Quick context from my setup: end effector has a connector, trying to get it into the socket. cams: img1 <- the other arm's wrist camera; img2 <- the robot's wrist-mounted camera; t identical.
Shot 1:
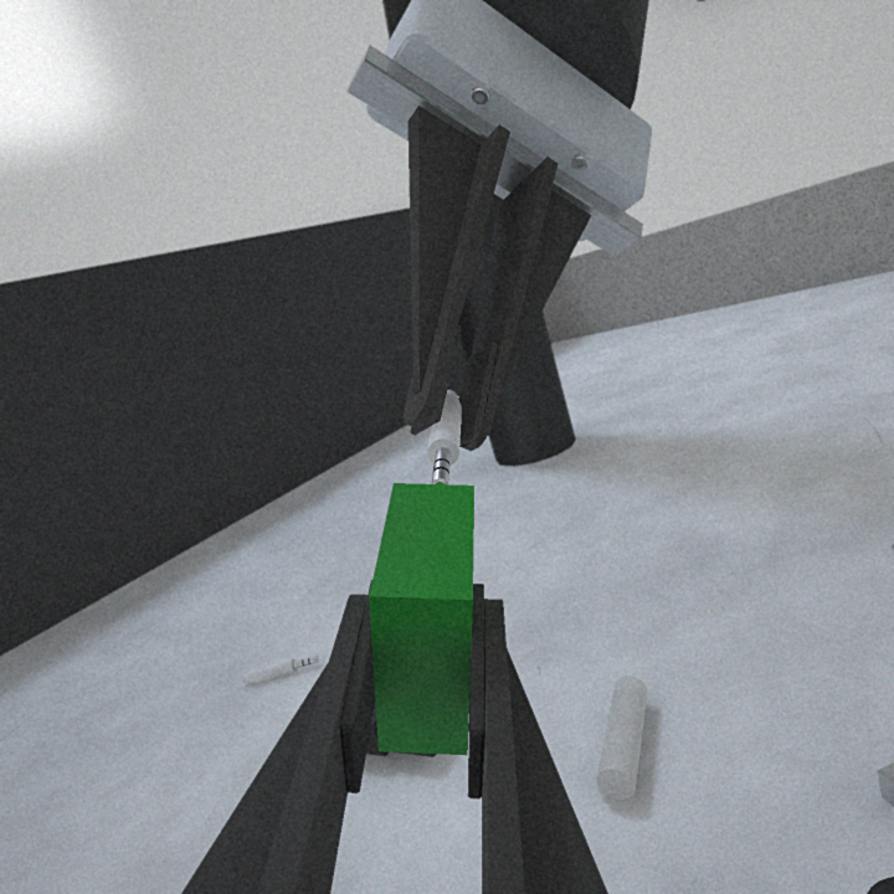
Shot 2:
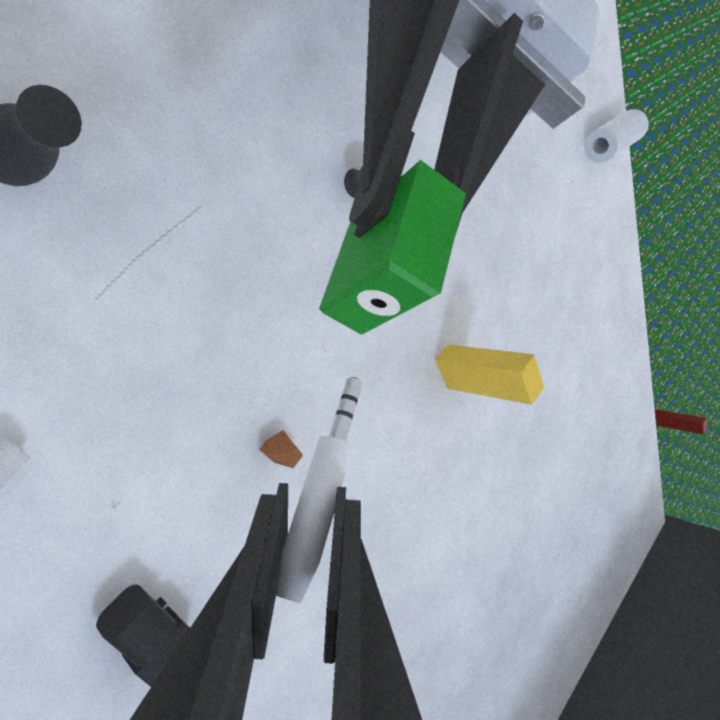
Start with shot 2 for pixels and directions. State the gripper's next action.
It's lined up and straight, so guide it straight in.
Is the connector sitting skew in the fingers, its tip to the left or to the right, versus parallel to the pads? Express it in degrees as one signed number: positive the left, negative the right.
-12.2
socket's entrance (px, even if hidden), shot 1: (434, 544)
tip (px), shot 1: (439, 487)
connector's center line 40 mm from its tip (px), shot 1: (448, 402)
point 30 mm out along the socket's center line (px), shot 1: (442, 459)
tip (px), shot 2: (355, 379)
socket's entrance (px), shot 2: (378, 303)
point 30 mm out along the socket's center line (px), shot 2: (340, 428)
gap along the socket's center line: 19 mm
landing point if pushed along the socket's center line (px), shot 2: (378, 303)
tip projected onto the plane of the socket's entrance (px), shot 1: (434, 544)
